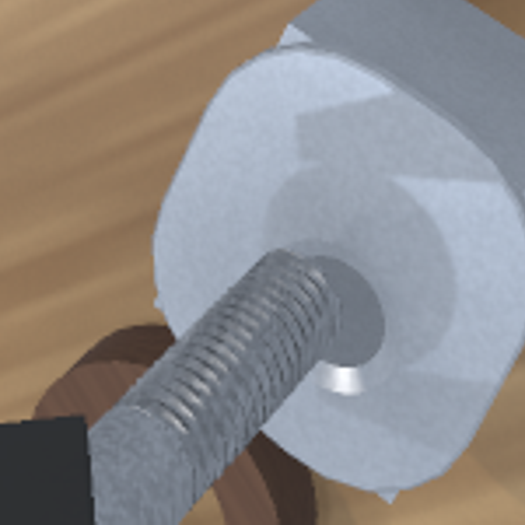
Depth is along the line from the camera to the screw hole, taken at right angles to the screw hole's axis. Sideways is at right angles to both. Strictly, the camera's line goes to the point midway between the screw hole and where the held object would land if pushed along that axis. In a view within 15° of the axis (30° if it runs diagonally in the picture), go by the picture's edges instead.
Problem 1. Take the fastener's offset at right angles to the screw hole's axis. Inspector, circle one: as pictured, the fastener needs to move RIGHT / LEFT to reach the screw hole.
Right
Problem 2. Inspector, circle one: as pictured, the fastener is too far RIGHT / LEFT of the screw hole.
Left
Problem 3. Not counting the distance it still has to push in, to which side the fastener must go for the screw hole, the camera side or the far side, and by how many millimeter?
To the far side, 4 mm.
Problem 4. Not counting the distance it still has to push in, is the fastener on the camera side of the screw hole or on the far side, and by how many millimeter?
On the camera side, 4 mm.
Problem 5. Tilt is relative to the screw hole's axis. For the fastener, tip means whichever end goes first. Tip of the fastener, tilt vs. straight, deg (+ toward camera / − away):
9°
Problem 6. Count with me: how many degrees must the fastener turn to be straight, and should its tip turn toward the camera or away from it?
9 degrees, away from the camera.
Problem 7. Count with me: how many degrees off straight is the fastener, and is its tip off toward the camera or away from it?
9 degrees, toward the camera.
